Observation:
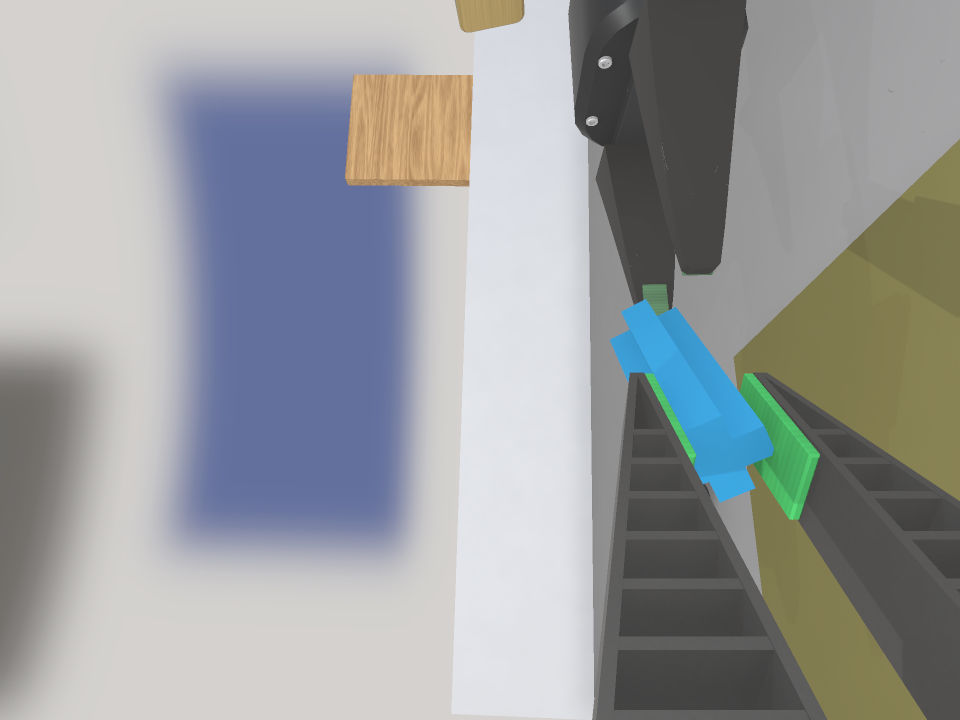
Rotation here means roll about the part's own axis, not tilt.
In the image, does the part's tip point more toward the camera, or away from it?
Away

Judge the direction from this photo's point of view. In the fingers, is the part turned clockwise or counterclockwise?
Counterclockwise
